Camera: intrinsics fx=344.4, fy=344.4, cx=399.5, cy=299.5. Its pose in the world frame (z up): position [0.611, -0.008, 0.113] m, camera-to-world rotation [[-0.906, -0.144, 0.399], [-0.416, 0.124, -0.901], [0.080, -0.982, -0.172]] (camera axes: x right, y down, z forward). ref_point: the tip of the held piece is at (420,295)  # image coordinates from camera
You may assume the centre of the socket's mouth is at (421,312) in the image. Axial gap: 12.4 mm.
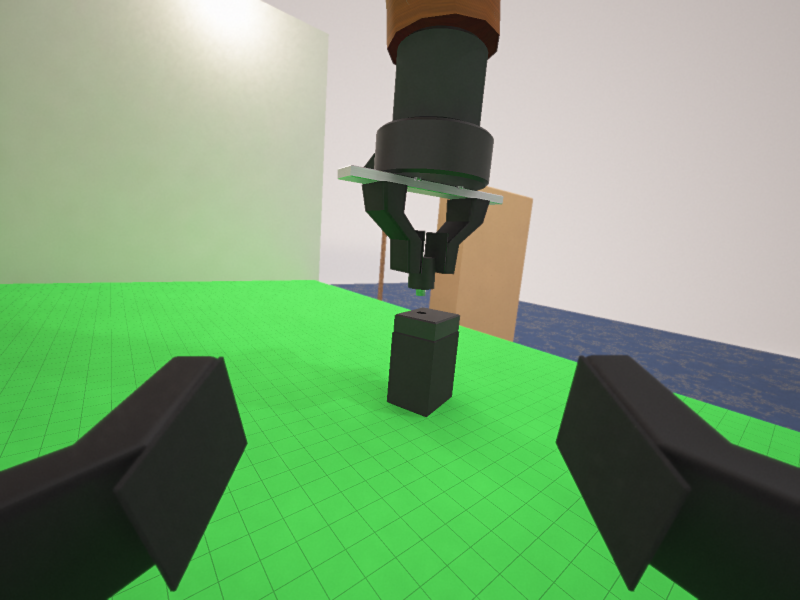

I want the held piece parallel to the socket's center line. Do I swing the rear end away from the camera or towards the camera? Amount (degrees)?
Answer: 1° away

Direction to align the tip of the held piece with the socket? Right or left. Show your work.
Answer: Tip at (420,295), socket at (421,312)
Gap along the axis ≈ 12.4 mm
Pushed straight in, it lands at (419,312)
Its miss has a component of 2.6 px left
Scale that way ≈ 1.44 px/mm
Offset = 2.6 / 1.44 = 1.8 mm
=> Right

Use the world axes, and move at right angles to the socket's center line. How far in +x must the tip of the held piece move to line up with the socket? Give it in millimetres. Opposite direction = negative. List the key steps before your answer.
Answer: Move right ≈ 1.8 mm, along [-0.94, -0.35, 0.00]
Move away from the camera ≈ 1.3 mm, along [0.35, -0.94, 0.00]
x: 1.8 × -0.94 + 1.3 × 0.35 = -1.2 mm
=> -1.2

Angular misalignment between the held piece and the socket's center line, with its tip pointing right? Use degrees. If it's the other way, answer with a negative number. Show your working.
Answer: Tip at (420,295)
10 mm back along its center line: (421,280)
If it were straight, that would be at (421,280)
The difference has a component of 0.6 px left
At about 1.47 px/mm, that's 0.6 / 1.47 = 0.4 mm
Its rear end leans asin(0.4 / 10) = 2° that way, so its tip points right
=> 2

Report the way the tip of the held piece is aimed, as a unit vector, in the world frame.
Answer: [-0.03, -0.02, -1.00]

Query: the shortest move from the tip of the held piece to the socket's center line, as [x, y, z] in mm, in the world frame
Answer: [-1.2, -1.8, 0.0]

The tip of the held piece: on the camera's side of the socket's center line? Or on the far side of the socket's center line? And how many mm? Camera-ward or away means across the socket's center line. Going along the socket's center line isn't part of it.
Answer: Unclear from this view: probably between 13.0 mm to the camera's side and 2.0 mm to the far side. A closer look or another angle would help.
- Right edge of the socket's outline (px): (426,313)
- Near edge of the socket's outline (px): (421,313)
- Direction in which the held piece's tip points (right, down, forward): [-0.04, 0.98, 0.18]
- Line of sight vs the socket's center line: 78°
